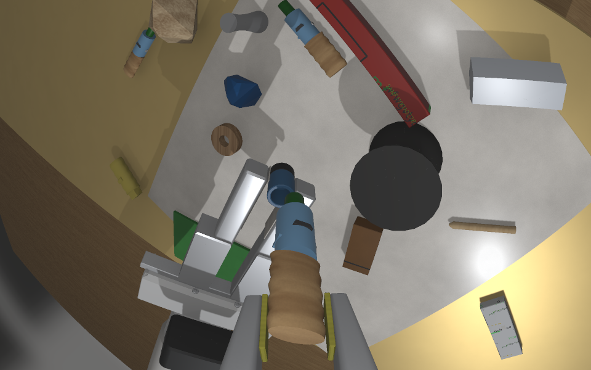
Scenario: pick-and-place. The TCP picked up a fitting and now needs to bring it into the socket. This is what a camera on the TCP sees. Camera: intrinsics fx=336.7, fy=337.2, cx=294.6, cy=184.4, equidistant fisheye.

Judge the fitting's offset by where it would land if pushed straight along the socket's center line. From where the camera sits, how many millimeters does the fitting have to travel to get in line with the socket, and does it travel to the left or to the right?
6.9 mm, to the left
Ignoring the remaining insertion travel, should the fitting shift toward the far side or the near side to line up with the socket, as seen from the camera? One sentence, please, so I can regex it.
It should shift toward the near side.
